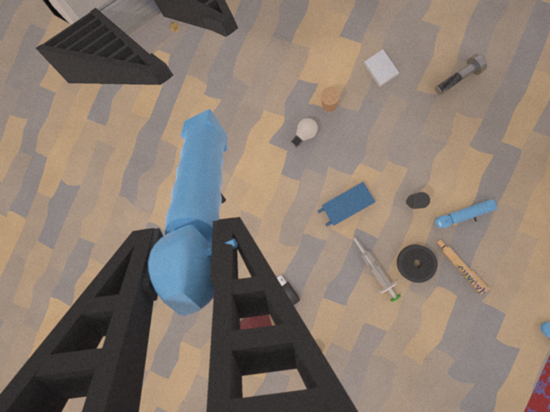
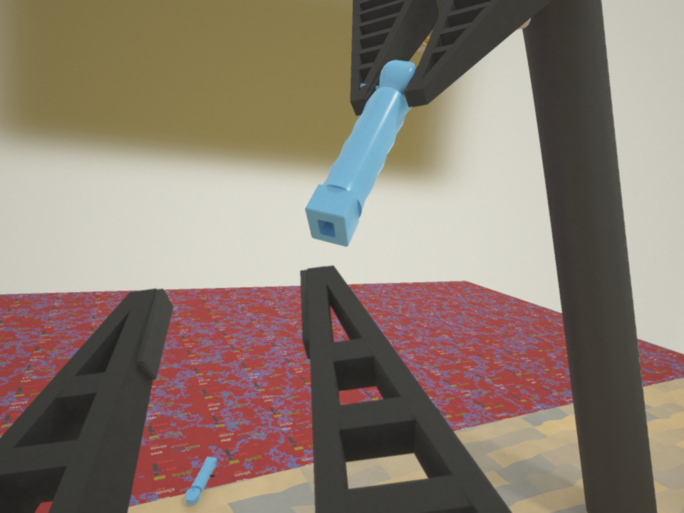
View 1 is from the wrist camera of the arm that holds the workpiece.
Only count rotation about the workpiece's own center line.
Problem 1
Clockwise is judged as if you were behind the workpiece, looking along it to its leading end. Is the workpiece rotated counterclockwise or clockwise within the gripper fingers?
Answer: counterclockwise
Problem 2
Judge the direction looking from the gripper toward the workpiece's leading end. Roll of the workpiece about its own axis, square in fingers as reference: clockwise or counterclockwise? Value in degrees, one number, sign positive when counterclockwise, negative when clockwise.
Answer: 20
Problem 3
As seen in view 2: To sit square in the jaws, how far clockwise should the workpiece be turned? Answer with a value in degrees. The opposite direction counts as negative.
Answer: -20
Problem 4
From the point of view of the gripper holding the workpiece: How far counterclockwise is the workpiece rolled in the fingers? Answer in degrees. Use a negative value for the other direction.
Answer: 20
